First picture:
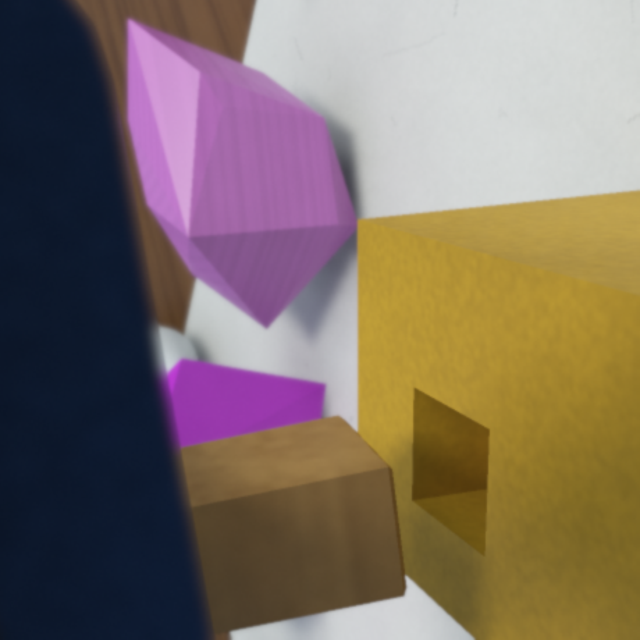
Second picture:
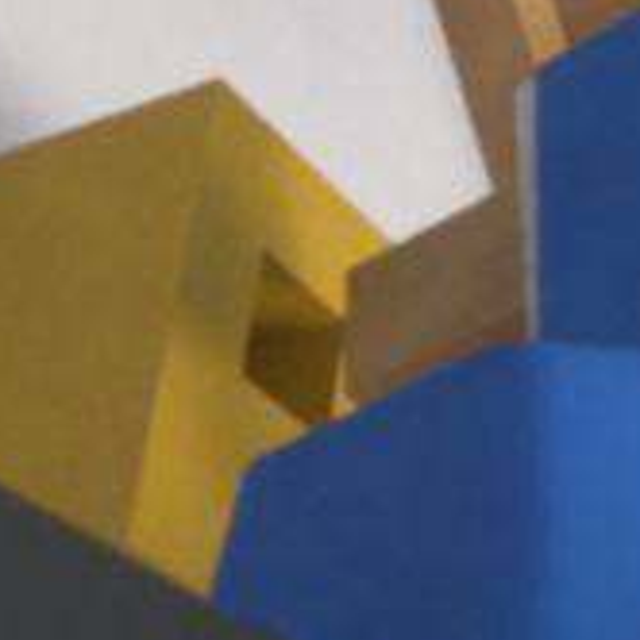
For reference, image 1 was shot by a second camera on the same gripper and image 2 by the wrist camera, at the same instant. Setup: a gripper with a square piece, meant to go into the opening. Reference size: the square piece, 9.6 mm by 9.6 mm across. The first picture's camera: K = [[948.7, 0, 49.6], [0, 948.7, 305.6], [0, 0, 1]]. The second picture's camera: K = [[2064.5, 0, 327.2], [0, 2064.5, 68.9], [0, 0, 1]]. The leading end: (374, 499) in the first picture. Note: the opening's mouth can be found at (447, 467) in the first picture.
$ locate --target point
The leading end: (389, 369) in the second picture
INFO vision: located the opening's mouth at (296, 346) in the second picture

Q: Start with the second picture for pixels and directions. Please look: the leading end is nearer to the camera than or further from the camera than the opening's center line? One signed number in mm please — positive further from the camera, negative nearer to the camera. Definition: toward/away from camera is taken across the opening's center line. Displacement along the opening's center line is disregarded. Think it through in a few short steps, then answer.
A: The second picture: leading end at (389, 369), opening at (296, 346)
The first picture: leading end at (374, 499), opening at (447, 467)
Let g be the gap along the axis, d the offset away from the second picture's camera, and s the offset downward in the second picture
s ≈ 2.9 mm
In the second picture it looks 5.4 mm out along the axis: 0.84 g + 0.55 d - 0.01 s = 5.4
In the first picture it looks 1.5 mm across the axis (down is positive): -0.98 d - 0.18 s = 1.5
Solving: g = 7.8 mm, d = -2.1 mm
Answer: -2.1
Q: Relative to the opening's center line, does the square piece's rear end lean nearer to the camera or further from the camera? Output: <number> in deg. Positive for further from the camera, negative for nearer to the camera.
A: -1
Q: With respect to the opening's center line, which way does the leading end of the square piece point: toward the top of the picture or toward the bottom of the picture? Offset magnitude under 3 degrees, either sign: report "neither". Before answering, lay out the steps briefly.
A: Leading end at (389, 369)
10 mm back along its center line: (515, 307)
If it were straight, that would be at (527, 335)
The difference has a component of 30.1 px toward the top of the picture
At about 16.63 px/mm, that's 30.1 / 16.63 = 1.8 mm
Its rear end leans asin(1.8 / 10) = 10° that way, so its leading end points toward the bottom of the picture
Answer: Down
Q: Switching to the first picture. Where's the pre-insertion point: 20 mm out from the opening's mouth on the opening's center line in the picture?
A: (195, 505)
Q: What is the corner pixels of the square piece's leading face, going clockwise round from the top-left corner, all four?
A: (343, 414), (393, 465), (409, 595), (359, 528)
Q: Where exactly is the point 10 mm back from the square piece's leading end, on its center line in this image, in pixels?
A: (237, 528)
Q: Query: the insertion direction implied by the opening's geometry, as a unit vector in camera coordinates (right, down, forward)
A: [0.98, -0.11, 0.15]
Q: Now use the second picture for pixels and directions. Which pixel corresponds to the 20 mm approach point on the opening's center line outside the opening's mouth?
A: (560, 278)
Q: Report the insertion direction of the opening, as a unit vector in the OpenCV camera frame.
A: [-0.82, 0.28, 0.50]
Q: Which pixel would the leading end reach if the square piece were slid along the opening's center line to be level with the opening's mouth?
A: (290, 393)
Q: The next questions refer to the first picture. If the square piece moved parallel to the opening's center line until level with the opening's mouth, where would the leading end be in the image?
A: (475, 484)
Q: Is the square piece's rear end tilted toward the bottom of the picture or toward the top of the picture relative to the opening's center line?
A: Down
